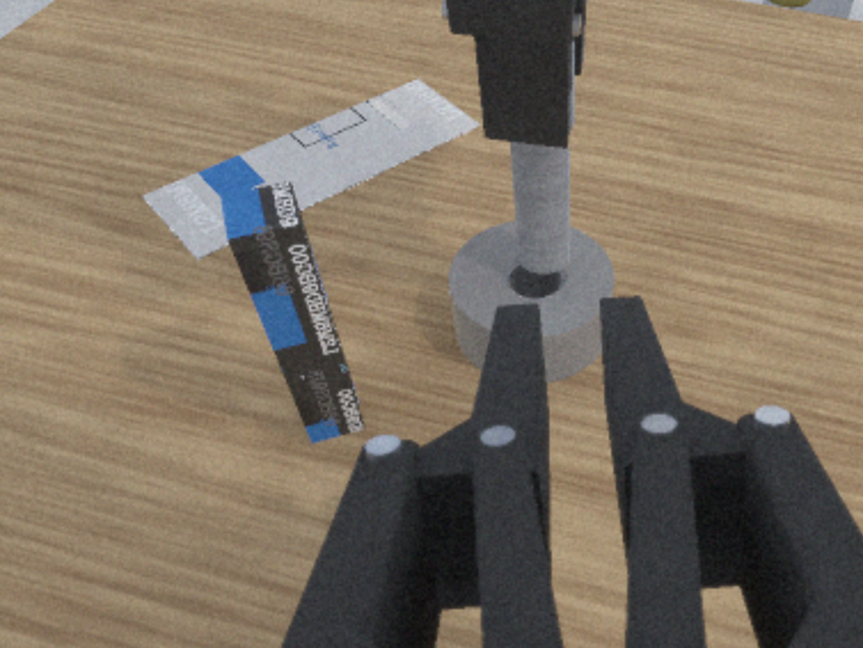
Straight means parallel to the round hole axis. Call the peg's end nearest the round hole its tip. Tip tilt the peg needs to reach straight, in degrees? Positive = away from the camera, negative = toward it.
+4°
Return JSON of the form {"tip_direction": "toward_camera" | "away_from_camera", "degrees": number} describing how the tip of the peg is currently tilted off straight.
{"tip_direction": "toward_camera", "degrees": 4}
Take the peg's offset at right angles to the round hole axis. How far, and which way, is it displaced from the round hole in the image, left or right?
3.3 mm right
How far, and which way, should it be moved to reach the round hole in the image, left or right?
3.3 mm left
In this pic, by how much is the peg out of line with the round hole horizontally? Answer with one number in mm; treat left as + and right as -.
-3.3 mm
